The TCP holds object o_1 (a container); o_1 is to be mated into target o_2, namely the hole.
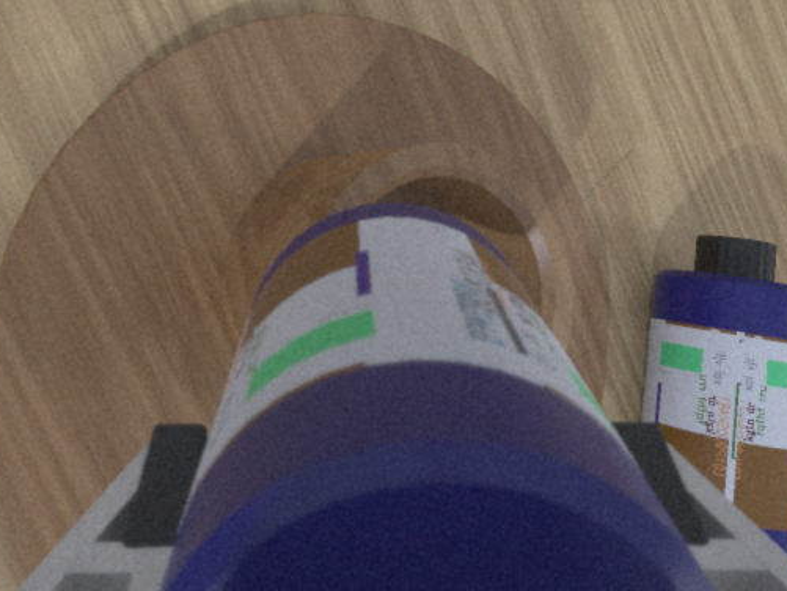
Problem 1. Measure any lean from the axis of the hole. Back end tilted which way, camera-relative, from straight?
Toward the camera.
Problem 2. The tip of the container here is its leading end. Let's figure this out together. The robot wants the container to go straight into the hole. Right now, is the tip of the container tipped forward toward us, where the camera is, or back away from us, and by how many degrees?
Back away from us, 21.5 degrees.
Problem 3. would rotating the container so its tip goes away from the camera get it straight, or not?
no
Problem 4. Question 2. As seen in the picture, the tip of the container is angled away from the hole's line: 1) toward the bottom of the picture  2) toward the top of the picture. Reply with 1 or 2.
2
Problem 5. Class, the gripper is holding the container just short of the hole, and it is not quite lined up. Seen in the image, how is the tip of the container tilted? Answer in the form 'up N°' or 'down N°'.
up 19.1°
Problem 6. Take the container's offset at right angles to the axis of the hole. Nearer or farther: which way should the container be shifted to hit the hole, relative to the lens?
Farther
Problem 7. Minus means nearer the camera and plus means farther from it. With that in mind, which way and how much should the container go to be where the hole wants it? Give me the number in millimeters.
+23 mm
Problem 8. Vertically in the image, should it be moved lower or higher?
Higher
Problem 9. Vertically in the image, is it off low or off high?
Low
